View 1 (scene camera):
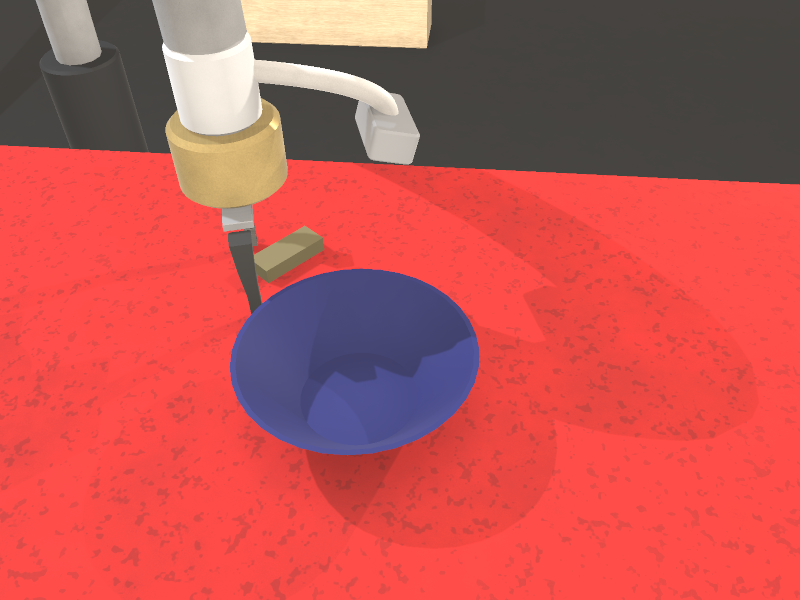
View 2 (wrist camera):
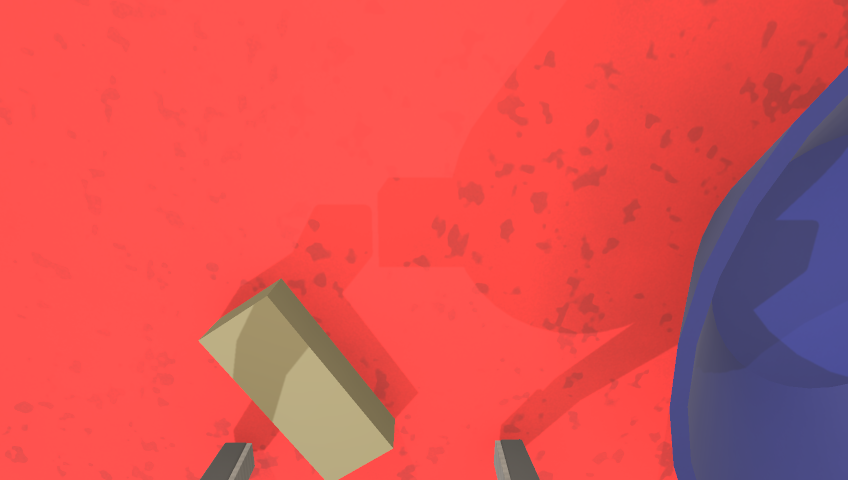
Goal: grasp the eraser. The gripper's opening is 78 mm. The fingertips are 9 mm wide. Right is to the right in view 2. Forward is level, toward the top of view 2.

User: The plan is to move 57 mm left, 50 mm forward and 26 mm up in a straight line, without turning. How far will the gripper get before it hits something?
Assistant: All the way
